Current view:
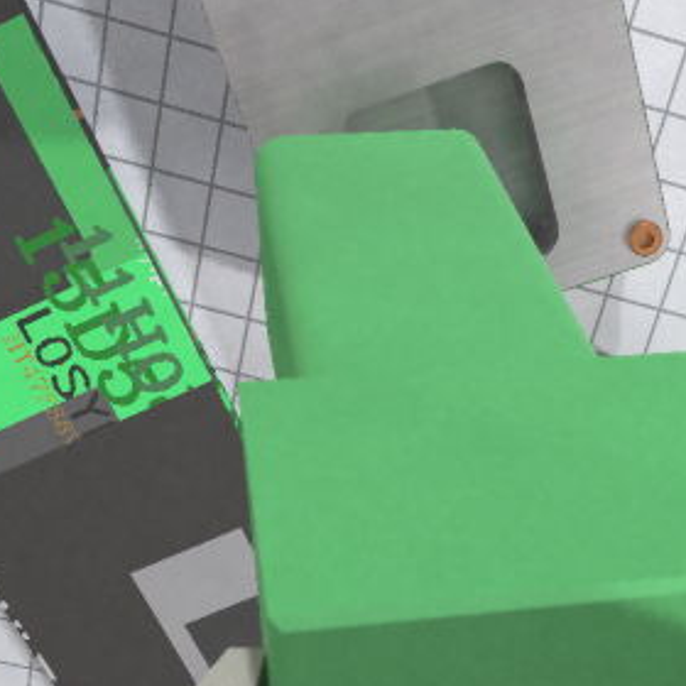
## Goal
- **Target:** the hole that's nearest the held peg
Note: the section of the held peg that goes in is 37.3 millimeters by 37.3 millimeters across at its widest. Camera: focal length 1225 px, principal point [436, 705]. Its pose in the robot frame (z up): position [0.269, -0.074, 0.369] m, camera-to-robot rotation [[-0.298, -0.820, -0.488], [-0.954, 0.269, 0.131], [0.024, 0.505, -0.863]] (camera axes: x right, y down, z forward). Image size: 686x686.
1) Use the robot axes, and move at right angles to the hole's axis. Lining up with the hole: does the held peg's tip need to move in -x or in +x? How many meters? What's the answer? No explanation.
-x, 0.0019 m
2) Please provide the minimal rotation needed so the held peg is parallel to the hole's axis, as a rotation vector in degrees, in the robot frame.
[-5, 16, 0]
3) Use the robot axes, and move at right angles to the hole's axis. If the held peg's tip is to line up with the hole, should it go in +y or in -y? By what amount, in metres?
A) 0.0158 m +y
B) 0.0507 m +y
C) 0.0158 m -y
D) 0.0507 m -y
C
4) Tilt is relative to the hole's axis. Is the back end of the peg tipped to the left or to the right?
right
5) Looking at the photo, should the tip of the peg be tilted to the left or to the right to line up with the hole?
To the right.
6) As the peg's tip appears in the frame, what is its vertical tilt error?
Tip tilted up
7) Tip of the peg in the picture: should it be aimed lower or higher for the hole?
lower
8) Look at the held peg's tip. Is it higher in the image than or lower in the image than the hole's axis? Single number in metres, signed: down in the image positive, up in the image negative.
0.0029
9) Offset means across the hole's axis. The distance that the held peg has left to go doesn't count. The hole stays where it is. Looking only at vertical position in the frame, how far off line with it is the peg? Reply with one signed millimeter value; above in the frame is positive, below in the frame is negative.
-2.9 mm
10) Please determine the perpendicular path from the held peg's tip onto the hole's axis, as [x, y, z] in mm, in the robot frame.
[-1.9, -15.8, 0.0]
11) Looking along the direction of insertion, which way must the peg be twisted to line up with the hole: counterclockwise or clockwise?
counterclockwise
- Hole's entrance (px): [451, 185]
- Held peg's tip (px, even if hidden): [369, 244]
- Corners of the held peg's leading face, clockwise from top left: [258, 141], [475, 132], [466, 332], [273, 345]
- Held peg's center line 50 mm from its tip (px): [419, 392]
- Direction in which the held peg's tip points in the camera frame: [-0.18, -0.69, 0.70]
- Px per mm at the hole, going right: 4.9
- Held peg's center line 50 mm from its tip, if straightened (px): [361, 310]
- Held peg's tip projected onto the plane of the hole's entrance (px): [375, 201]
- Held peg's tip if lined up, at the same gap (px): [461, 225]
